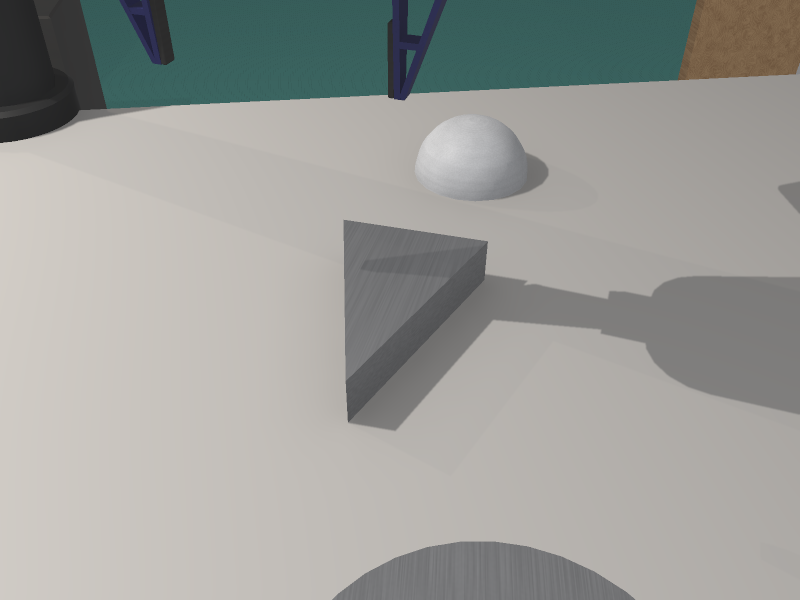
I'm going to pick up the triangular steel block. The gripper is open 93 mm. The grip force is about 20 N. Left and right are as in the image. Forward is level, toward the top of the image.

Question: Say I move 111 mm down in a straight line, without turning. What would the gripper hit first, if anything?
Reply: The triangular steel block
